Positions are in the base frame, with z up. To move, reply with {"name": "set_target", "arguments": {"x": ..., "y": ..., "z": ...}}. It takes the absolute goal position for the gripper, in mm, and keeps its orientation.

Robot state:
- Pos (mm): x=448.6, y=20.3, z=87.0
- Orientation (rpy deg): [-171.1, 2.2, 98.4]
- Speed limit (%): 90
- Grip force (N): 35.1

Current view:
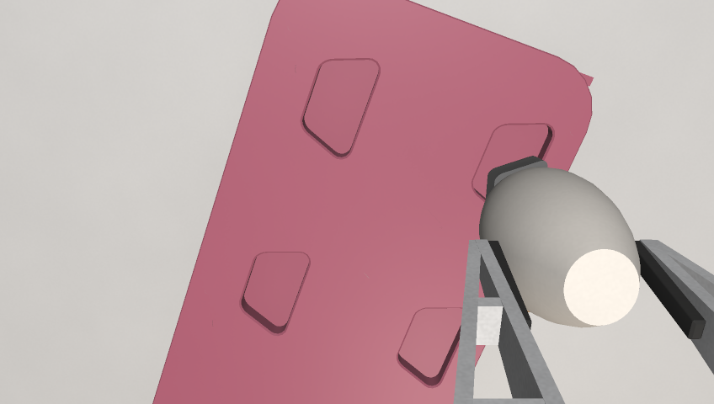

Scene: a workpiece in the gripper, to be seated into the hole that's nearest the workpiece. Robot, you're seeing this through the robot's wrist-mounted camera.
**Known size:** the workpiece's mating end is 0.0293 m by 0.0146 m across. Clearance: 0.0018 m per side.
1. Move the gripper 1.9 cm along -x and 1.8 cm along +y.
{"name": "set_target", "arguments": {"x": 429.6, "y": 38.3, "z": 87.0}}
